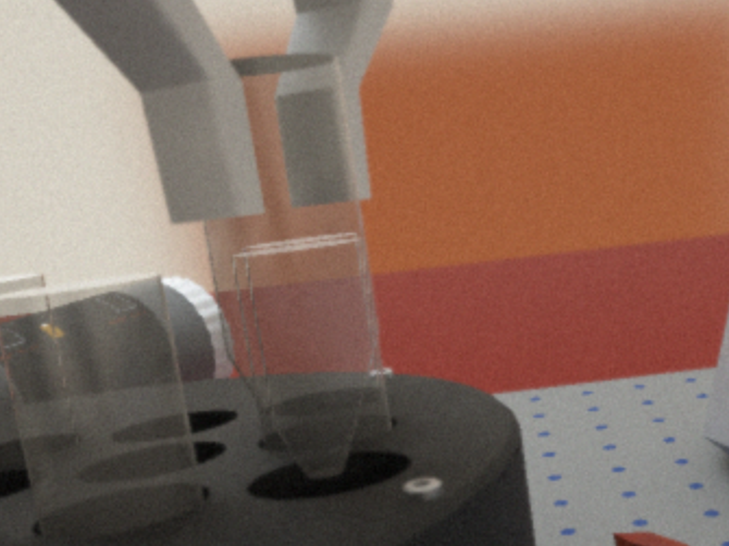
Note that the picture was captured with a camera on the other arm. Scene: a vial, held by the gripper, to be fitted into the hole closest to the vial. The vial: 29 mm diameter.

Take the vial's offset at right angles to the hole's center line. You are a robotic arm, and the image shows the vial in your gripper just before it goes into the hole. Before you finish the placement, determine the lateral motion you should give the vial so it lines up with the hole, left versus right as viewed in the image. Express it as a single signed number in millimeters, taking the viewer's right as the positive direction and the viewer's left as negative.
+0.9 mm
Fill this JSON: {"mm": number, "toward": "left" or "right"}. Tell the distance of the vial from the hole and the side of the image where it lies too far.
{"mm": 0.9, "toward": "left"}
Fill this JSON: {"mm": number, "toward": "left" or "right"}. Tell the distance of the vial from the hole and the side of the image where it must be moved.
{"mm": 0.9, "toward": "right"}
